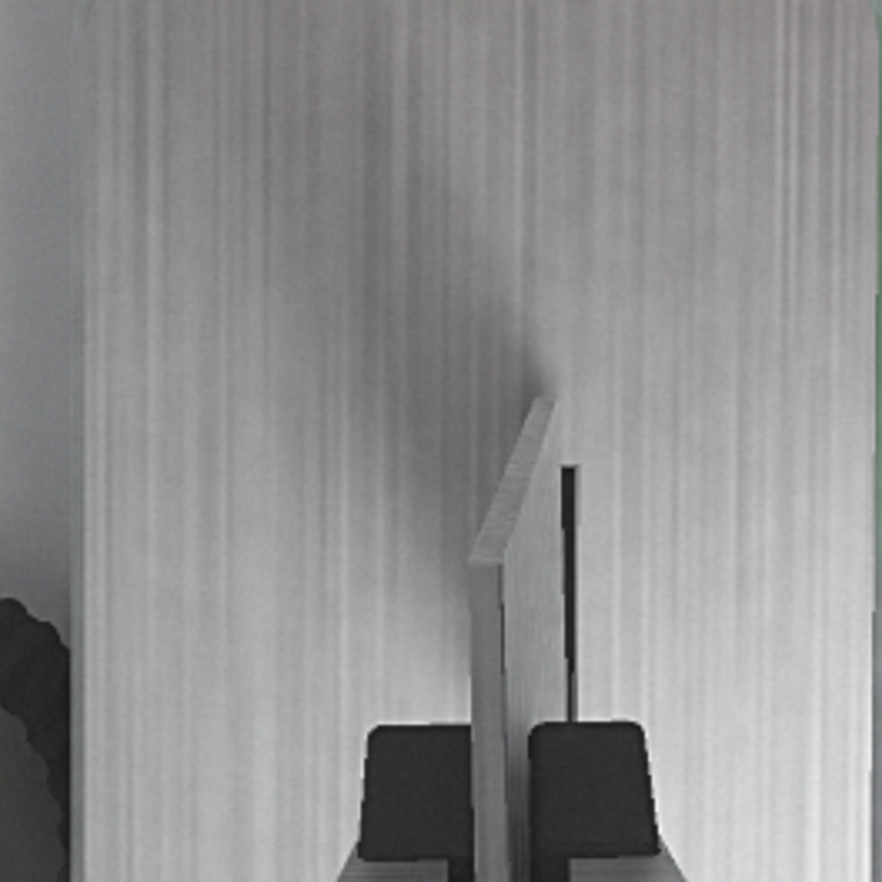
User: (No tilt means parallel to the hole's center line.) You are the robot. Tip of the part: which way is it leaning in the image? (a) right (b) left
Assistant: a
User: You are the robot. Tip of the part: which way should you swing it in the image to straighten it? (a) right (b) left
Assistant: b
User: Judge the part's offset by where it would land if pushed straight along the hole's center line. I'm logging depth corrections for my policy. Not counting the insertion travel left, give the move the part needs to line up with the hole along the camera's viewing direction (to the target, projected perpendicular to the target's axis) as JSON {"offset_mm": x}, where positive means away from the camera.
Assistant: {"offset_mm": 8.2}
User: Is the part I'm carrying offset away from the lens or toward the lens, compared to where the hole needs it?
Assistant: It's offset toward the lens.
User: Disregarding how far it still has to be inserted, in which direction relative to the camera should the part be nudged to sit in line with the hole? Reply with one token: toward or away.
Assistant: away
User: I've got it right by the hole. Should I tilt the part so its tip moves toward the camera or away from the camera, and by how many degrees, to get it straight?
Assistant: Tip toward the camera, 3°
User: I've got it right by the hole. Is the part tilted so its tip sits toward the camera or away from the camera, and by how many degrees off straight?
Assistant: Tip away from the camera, 3°
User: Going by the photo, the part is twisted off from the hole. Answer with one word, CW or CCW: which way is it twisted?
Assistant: CCW
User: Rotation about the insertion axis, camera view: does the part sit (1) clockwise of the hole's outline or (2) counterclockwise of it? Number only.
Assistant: 2
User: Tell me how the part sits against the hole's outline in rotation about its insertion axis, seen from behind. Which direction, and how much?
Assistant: Counterclockwise, 2 degrees
